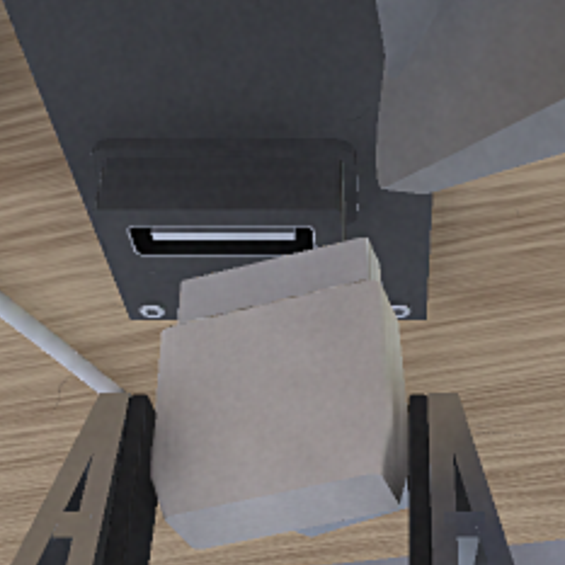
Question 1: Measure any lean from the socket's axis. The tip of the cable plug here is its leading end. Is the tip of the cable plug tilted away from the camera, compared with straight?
Yes
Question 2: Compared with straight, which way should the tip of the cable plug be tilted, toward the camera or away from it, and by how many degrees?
Toward the camera, 7°
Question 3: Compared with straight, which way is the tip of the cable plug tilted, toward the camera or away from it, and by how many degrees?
Away from the camera, 7°
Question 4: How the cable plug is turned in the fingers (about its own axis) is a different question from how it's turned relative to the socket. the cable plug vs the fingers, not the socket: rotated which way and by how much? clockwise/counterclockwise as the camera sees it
counterclockwise, 15°
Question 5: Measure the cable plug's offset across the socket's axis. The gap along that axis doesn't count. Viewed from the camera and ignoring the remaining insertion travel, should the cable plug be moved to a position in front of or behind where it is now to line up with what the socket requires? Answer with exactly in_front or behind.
behind
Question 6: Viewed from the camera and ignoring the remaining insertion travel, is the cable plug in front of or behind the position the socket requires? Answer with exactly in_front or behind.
in_front
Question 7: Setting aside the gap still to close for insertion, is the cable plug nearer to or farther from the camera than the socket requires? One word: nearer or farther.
nearer
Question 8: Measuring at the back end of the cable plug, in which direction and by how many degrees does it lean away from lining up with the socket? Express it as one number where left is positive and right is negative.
-4°
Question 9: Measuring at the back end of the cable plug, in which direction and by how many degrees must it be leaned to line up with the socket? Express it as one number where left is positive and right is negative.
+4°
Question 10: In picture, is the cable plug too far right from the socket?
Yes
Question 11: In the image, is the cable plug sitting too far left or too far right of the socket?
Right
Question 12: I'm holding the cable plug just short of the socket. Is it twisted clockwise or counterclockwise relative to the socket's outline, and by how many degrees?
Counterclockwise, 15 degrees.
